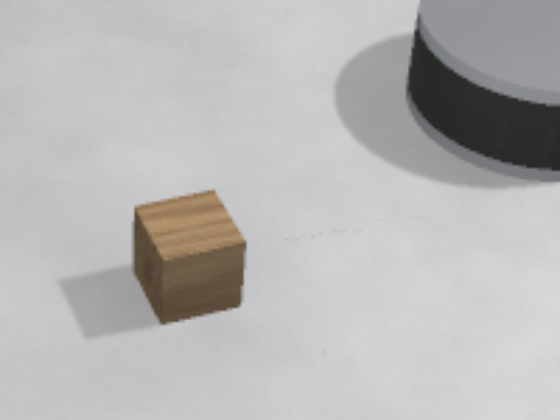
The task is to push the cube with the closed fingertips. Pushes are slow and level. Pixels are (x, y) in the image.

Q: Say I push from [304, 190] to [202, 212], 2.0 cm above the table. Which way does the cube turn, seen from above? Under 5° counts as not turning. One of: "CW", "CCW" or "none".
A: CCW
